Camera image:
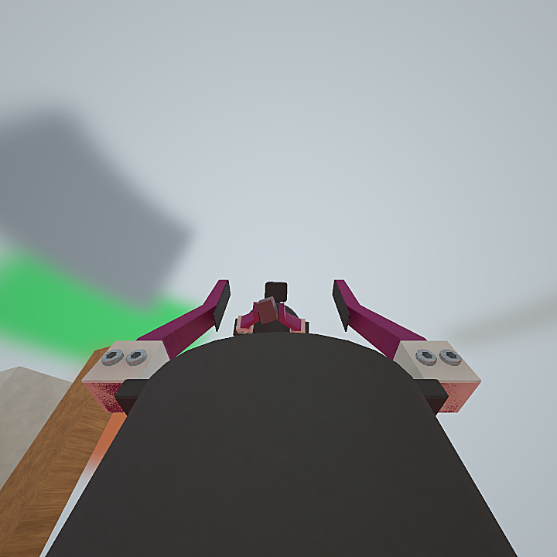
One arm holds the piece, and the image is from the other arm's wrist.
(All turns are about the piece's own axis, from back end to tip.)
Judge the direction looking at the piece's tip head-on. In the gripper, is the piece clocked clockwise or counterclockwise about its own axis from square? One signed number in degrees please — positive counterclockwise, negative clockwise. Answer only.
+20.0
